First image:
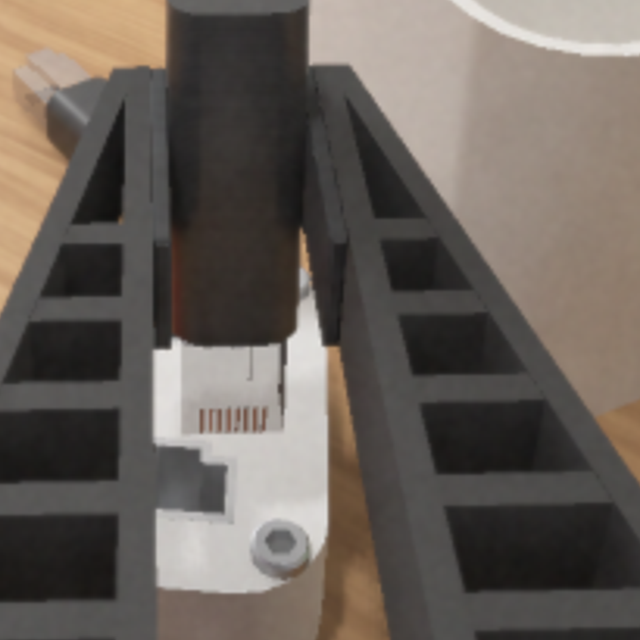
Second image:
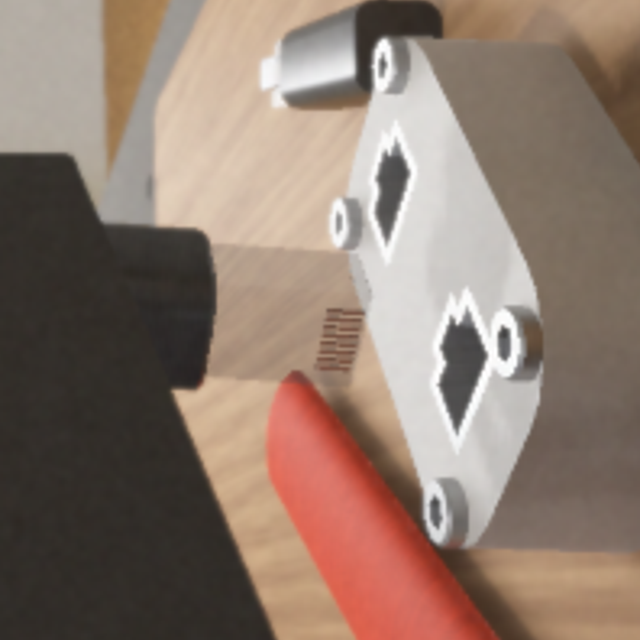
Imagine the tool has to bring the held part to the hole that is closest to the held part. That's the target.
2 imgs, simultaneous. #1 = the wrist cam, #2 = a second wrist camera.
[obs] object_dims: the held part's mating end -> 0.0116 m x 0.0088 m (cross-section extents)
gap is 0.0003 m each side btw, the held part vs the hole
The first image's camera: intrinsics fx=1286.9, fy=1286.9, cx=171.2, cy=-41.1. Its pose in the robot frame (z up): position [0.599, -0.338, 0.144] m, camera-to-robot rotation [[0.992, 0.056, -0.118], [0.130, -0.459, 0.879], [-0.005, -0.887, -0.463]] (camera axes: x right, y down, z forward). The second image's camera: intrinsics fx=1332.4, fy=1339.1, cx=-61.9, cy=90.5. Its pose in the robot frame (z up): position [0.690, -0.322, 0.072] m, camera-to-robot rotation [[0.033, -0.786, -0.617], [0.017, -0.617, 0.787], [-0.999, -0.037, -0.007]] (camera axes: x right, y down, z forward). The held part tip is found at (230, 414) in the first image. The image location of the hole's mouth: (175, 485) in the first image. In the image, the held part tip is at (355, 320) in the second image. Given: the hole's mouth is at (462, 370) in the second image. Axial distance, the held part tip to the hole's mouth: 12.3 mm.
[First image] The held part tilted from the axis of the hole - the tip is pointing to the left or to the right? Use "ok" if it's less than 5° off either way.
ok
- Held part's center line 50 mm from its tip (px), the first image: (236, 27)
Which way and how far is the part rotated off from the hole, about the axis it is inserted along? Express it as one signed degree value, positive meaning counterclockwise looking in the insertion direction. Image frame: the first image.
+7°
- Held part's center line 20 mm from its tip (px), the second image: (153, 305)
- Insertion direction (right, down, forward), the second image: [1.00, 0.04, 0.01]
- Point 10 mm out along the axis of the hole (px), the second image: (364, 367)
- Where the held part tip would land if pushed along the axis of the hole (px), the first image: (229, 488)
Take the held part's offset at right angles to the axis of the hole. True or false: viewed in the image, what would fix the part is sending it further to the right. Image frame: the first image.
False
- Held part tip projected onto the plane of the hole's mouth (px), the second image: (479, 324)
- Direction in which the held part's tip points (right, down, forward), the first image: [0.01, 0.91, 0.41]
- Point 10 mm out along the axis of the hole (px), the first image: (174, 425)
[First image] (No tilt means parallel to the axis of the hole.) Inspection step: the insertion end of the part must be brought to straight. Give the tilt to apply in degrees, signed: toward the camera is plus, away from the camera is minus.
-3°
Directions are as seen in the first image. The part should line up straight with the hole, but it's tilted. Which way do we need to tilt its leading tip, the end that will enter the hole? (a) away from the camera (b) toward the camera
a
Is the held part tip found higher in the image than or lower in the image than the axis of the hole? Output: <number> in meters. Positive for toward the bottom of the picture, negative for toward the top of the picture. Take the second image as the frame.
-0.005
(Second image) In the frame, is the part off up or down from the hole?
up
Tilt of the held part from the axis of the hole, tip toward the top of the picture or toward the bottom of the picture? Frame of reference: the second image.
Down
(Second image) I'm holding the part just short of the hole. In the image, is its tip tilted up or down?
Down
